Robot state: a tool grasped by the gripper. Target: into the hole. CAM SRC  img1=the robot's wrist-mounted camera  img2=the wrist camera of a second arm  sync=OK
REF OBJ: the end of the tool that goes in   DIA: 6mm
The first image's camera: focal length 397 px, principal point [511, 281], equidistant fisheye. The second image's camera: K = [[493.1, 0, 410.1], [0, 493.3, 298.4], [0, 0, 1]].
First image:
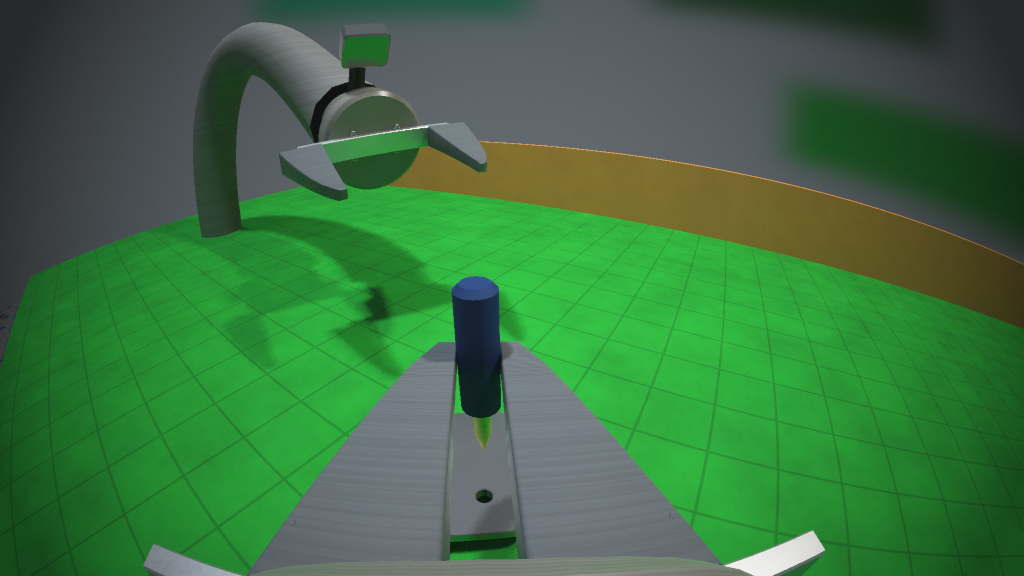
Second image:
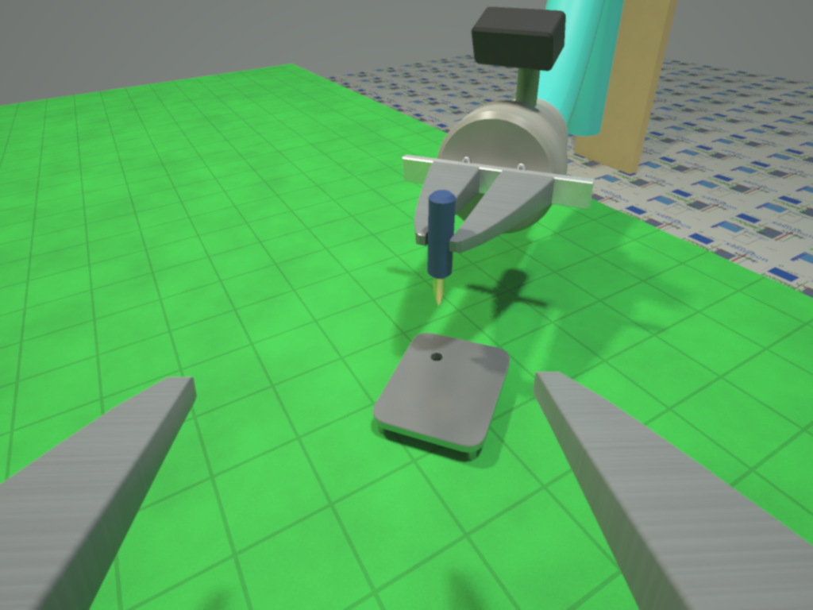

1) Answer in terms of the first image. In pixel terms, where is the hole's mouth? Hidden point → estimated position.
[484, 495]

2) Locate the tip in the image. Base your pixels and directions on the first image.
[484, 448]

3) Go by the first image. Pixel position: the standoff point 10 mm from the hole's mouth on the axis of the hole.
[483, 481]

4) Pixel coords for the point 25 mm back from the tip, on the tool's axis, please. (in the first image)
[480, 396]

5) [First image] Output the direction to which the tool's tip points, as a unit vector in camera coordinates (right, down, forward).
[0.00, 0.91, 0.41]

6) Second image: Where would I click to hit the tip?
[438, 305]

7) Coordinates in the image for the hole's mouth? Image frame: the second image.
[436, 356]

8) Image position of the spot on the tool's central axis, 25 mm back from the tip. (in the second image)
[439, 265]

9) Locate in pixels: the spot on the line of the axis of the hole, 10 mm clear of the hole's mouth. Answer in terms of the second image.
[436, 343]

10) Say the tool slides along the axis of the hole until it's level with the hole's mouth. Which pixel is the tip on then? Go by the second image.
[438, 352]

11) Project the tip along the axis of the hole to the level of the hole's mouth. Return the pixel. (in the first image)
[485, 502]

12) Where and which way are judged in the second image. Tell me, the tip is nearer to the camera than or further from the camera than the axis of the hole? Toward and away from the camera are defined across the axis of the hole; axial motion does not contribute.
Further

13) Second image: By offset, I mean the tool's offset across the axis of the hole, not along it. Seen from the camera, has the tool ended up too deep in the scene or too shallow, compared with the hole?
Too deep

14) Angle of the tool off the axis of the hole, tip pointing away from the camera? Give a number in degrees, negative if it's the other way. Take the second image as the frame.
0

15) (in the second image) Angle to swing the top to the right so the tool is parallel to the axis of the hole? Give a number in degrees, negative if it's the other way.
-2

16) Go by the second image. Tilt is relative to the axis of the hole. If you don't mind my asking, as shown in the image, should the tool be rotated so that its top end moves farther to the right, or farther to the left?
Its top end should move 2° farther to the left.

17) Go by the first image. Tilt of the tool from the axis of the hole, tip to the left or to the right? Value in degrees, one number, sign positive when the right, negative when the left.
2
